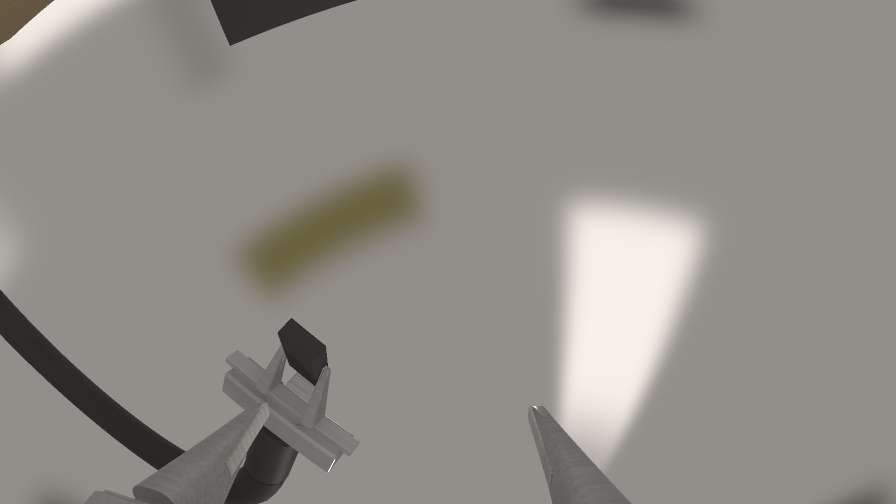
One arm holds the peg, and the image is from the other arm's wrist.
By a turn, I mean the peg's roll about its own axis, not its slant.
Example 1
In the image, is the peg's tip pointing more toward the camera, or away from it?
toward
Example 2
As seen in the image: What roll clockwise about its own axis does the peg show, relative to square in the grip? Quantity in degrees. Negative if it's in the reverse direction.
3
